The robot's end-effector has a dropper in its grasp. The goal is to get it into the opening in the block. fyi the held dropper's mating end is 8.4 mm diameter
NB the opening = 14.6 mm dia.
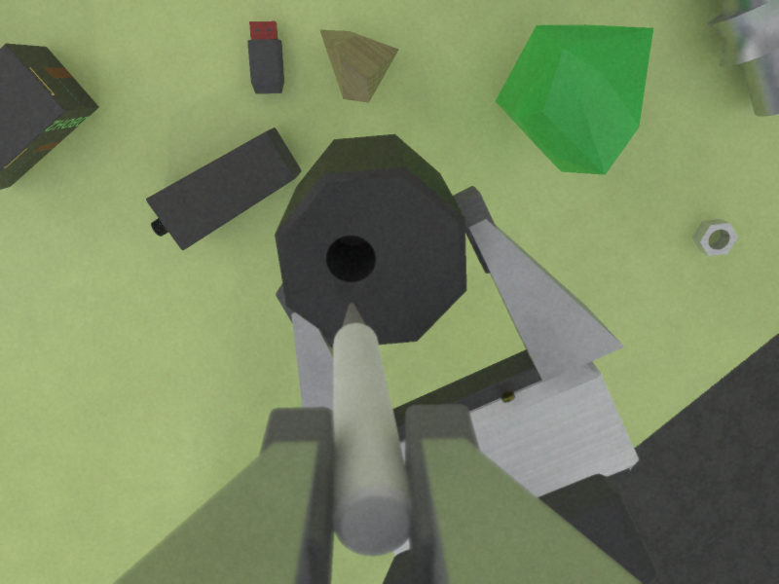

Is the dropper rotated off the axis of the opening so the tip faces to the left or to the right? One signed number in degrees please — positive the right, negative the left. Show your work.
Tip at (351, 305)
50 mm back along its center line: (358, 368)
If it were straight, that would be at (347, 402)
The difference has a component of 9.5 px to the right
At about 4.63 px/mm, that's 9.5 / 4.63 = 2.1 mm
Its tail end leans asin(2.1 / 50) = 2° that way, so its tip points to the left
So: -2
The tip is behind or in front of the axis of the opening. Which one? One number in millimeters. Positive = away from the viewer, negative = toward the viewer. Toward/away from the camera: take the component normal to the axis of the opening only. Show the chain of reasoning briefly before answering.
Tip at (351, 305), opening at (350, 259)
Gap along the axis ≈ 2.7 mm
Pushed straight in, it lands at (351, 301)
Its miss has a component of 42.4 px away from the viewer
Scale that way ≈ 3.11 px/mm
Offset = 42.4 / 3.11 = 13.6 mm
So: 13.6
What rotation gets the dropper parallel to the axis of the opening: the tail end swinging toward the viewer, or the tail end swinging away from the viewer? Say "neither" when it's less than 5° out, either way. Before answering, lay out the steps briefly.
If it were straight, the dropper would be seen about 25° from end-on
It's seen about 16° from end-on
Its tail end leans 25 - 16 = 9° toward the viewer, so its tip points away from the viewer
So: away
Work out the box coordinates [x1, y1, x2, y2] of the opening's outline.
[326, 235, 375, 282]
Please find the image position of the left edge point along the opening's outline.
(325, 257)
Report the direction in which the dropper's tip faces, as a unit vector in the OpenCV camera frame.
[-0.09, -0.25, 0.97]
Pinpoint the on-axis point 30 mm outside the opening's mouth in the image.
(348, 302)
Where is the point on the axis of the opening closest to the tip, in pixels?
(350, 262)
